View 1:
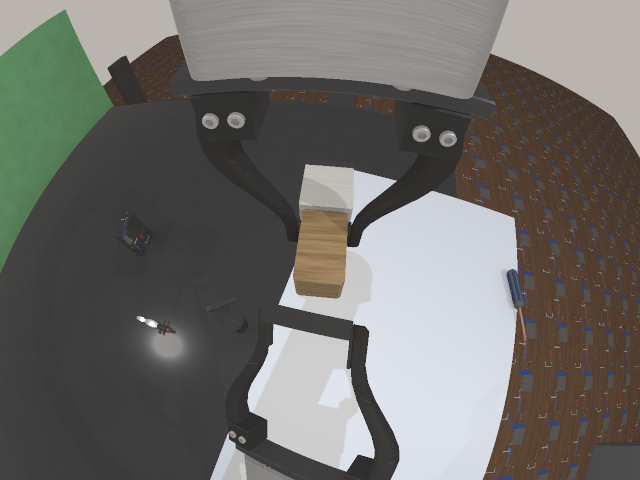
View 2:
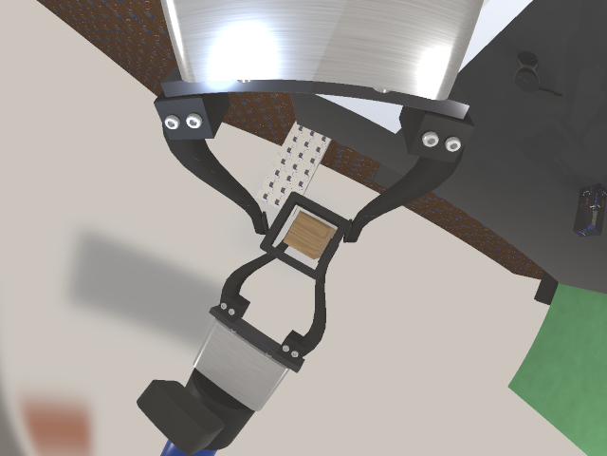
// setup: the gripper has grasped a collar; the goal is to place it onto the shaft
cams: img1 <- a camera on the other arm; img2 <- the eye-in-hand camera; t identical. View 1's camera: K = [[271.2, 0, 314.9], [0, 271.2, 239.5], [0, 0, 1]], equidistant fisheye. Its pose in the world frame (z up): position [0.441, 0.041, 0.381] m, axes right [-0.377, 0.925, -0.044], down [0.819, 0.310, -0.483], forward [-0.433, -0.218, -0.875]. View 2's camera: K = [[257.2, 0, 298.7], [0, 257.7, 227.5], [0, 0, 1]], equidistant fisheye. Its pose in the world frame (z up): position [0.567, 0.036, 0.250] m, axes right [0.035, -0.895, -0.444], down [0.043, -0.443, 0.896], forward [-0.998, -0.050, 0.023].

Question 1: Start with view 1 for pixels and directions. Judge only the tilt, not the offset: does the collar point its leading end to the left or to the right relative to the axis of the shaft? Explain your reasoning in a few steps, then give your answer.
Leading end at (310, 314)
10 mm back along its center line: (305, 334)
If it were straight, that would be at (308, 334)
The difference has a component of 2.5 px to the left
At about 2.17 px/mm, that's 2.5 / 2.17 = 1.2 mm
Its rear end leans asin(1.2 / 10) = 7° that way, so its leading end points to the right
Final answer: right
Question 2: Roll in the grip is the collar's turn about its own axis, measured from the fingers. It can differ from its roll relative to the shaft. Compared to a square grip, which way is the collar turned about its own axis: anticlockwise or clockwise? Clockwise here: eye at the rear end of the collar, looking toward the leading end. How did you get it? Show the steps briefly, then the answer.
Across its leading end, its midline runs from (271, 304) to (350, 322)
Square in the fingers, that would run from (277, 307) to (348, 321)
So it's rolled about 24° clockwise
Final answer: clockwise
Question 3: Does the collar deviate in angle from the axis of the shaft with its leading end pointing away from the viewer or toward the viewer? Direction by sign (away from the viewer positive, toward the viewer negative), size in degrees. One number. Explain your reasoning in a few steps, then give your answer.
If it were straight, the collar would be seen about 75° from end-on
It's seen about 88° from end-on
Its rear end leans 88 - 75 = 13° away from the viewer, so its leading end points toward the viewer
Final answer: -13
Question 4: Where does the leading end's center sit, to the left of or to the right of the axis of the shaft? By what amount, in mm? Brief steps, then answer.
Leading end at (310, 314), shaft at (318, 290)
Gap along the axis ≈ 12.4 mm
Pushed straight on, it lands at (313, 289)
Its miss has a component of 5.2 px to the left
Scale that way ≈ 2.06 px/mm
Offset = 5.2 / 2.06 = 2.5 mm
Final answer: 2.5 mm left
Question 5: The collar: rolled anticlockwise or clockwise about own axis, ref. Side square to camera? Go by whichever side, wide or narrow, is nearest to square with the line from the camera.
anticlockwise
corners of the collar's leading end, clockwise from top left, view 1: (262, 300), (354, 321), (347, 323), (278, 308)
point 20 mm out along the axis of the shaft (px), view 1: (314, 330)
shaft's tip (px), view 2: (306, 234)
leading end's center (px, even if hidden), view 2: (305, 236)
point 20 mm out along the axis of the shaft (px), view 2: (298, 233)
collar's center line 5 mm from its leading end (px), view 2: (305, 235)
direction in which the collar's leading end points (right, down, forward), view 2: [0.03, 0.18, 0.98]
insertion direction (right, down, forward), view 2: [0.24, 0.06, 0.97]
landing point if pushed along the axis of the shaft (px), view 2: (309, 237)
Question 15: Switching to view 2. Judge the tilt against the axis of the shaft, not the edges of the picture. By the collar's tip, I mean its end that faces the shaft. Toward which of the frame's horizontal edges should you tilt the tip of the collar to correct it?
Toward the top edge
